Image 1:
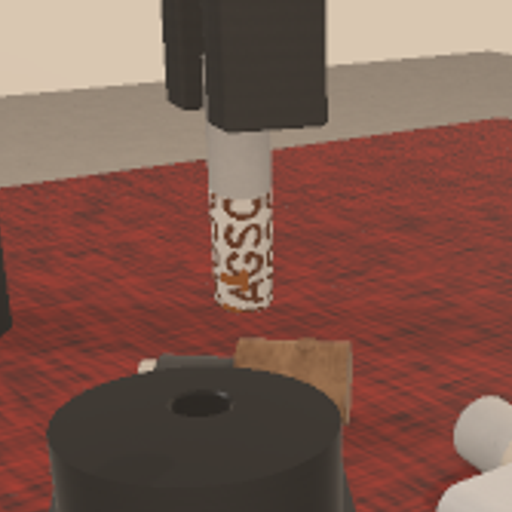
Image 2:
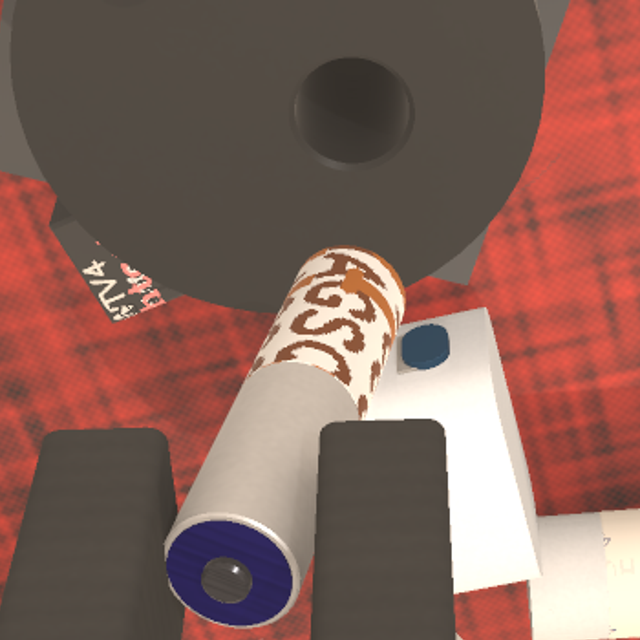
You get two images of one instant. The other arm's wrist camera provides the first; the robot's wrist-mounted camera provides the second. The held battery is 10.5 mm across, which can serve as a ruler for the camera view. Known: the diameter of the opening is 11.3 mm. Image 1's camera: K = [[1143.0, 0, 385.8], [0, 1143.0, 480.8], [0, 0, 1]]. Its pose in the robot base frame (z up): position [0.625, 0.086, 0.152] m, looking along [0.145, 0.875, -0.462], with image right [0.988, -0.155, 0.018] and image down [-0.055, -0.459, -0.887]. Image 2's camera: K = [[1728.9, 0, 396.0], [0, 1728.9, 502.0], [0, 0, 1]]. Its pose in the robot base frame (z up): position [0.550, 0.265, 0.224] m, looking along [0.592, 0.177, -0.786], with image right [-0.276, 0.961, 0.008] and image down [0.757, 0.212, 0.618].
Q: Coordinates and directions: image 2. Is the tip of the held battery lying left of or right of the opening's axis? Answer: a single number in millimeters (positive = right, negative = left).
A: +0.4
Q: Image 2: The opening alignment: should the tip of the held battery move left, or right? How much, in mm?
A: 0.4 mm left
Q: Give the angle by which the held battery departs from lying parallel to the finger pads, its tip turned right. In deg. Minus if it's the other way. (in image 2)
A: +11
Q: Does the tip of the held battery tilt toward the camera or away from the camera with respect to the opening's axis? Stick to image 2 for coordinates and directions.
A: Away
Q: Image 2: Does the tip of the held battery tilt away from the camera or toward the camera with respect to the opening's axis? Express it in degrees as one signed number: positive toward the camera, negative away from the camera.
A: -3
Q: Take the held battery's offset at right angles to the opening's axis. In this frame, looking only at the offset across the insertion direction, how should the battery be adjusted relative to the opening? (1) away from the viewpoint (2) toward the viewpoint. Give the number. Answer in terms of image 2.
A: 2
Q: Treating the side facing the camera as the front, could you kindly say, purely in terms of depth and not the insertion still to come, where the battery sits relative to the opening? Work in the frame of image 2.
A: Behind it
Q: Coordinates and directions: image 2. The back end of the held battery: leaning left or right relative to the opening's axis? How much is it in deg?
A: 11° left
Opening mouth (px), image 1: (200, 402)
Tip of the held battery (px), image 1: (244, 299)
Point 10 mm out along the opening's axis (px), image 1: (197, 352)
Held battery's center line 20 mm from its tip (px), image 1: (240, 196)
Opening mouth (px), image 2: (351, 114)
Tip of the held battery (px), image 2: (351, 294)
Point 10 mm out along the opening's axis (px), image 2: (350, 161)
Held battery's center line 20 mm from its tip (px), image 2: (303, 404)
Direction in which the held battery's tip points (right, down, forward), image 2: [0.18, -0.56, 0.81]
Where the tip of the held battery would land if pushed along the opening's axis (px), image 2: (353, 198)
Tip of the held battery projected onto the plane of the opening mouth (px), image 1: (248, 395)
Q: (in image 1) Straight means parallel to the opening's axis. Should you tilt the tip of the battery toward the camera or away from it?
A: toward
